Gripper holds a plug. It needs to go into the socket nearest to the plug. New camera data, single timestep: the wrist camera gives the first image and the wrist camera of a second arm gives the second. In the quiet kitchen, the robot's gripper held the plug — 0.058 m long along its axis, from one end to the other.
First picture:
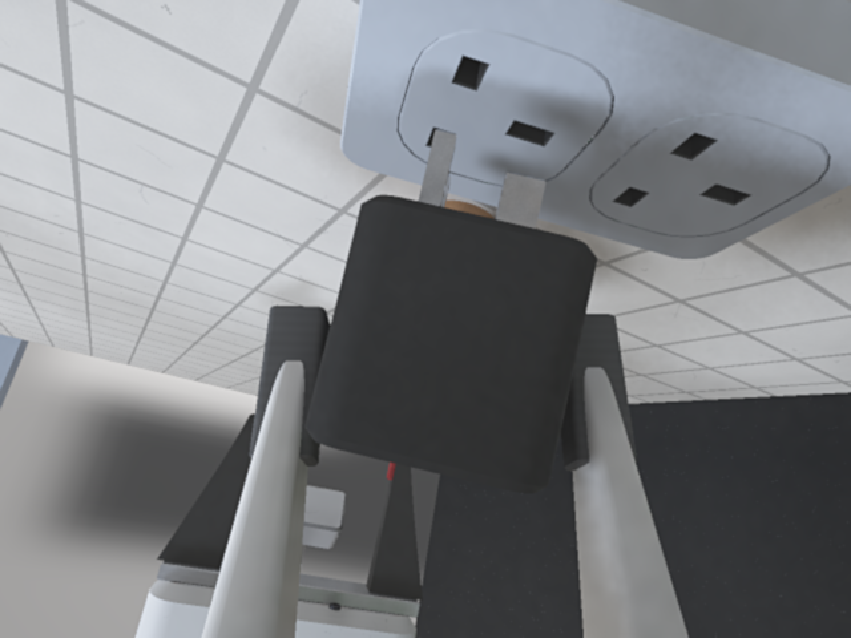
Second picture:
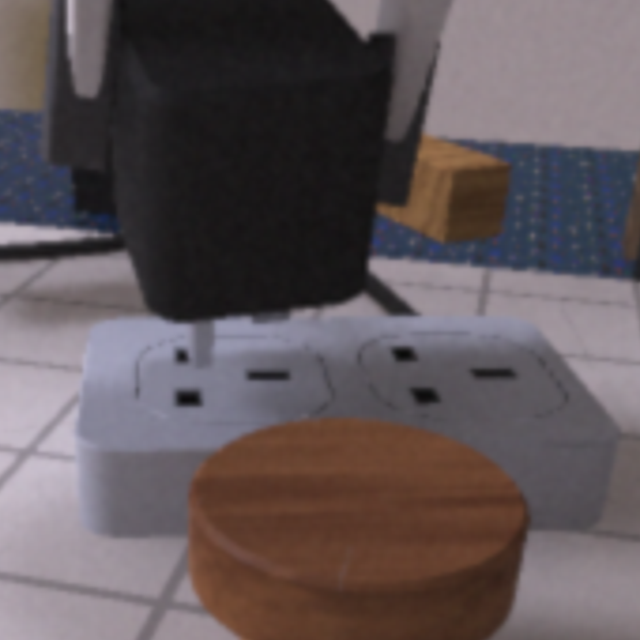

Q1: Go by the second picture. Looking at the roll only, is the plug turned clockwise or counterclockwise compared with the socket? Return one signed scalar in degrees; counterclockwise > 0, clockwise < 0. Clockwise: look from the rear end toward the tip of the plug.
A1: 10

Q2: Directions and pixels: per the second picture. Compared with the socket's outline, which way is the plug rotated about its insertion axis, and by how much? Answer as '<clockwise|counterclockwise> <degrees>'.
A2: counterclockwise 10

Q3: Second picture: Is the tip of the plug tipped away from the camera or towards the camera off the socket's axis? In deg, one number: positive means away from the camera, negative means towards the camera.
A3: 13

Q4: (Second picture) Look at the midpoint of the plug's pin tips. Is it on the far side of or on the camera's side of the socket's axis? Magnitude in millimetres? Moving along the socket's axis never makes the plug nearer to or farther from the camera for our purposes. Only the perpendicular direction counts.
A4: 0.2 mm to the far side
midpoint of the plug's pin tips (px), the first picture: (489, 169)
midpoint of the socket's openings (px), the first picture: (496, 123)
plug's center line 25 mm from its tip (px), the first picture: (461, 288)
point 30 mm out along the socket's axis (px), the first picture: (475, 251)
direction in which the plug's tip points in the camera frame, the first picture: [0.23, -0.97, 0.08]
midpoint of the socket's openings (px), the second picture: (232, 375)
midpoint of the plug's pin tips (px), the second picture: (233, 323)
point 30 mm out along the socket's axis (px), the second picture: (235, 234)
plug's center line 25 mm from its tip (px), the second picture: (237, 211)
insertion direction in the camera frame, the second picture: [-0.01, 0.85, 0.52]
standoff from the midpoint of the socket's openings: 11.6 mm
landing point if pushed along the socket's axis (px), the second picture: (232, 375)
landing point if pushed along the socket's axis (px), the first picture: (497, 122)

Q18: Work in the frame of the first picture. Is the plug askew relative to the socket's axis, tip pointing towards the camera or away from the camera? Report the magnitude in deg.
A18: 13° towards
